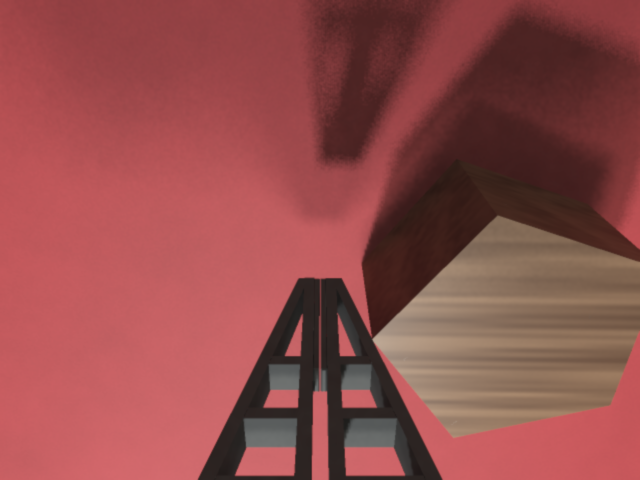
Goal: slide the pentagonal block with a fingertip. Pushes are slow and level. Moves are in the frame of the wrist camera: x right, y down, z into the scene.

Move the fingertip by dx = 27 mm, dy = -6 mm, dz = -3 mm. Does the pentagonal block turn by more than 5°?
Yes

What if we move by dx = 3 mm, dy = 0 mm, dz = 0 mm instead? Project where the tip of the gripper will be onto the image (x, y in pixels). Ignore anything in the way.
(331, 288)
